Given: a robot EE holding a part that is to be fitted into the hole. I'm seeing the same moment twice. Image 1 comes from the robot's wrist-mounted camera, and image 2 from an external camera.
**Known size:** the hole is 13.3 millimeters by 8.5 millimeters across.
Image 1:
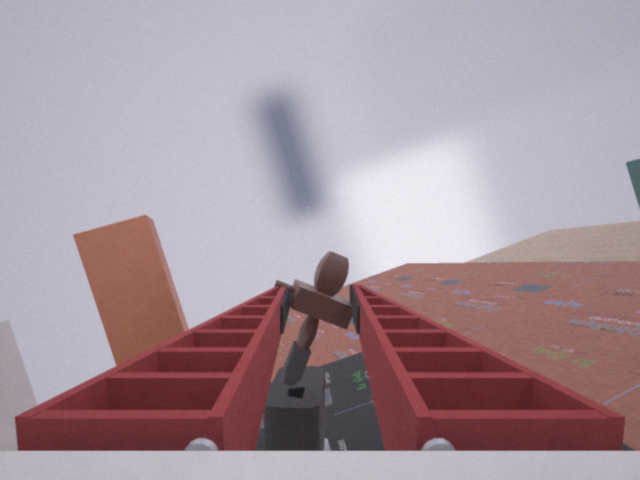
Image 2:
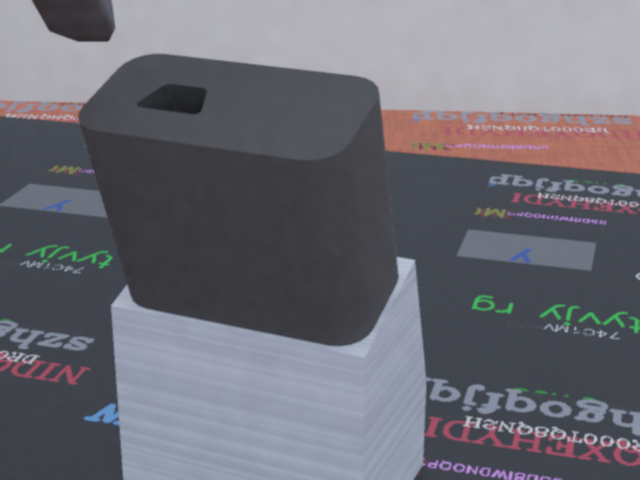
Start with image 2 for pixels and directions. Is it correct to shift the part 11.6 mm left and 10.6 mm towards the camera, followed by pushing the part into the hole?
Not yet. That move goes the wrong way. Swing the part's tail end 8° right and 20° away from the camera, pivoting on its tip. Turn it 12° clockwise, as seen from its tail end. Shift the part 11.6 mm right and 10.6 mm towards the camera. Then slide it straight in.
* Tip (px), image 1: [287, 382]
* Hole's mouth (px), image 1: [295, 392]
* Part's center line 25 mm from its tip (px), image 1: [307, 331]
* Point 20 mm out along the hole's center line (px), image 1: [295, 352]
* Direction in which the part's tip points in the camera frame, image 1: [-0.37, 0.93, -0.03]
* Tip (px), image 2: [94, 33]
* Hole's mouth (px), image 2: [176, 98]
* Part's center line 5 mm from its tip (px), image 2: [85, 16]
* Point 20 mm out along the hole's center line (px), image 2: [154, 1]
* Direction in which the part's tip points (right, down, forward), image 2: [0.16, 0.47, 0.87]
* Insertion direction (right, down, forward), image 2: [0.12, 0.76, 0.63]
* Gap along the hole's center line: 11.0 mm
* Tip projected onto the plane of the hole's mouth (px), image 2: [108, 83]
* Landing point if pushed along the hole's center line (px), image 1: [287, 406]
